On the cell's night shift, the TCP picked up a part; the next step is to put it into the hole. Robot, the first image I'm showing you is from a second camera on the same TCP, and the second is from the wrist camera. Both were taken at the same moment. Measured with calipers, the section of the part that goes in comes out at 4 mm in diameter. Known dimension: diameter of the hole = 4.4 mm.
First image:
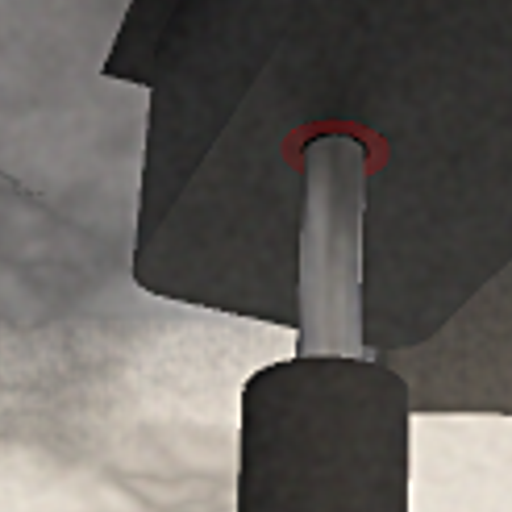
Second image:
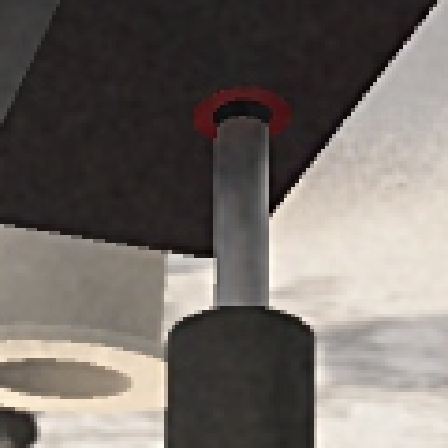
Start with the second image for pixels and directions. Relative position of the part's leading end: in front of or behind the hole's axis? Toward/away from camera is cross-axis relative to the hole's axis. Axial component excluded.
behind
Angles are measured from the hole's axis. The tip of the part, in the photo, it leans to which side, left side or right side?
right
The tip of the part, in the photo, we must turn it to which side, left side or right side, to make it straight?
left
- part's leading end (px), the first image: (334, 146)
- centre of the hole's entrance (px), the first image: (335, 150)
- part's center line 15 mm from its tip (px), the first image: (327, 352)
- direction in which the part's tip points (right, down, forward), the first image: [0.05, -0.95, 0.29]
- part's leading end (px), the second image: (242, 125)
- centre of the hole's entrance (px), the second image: (241, 116)
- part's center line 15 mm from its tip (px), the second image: (241, 303)
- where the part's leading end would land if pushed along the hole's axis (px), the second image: (242, 122)
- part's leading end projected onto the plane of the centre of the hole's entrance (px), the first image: (334, 143)
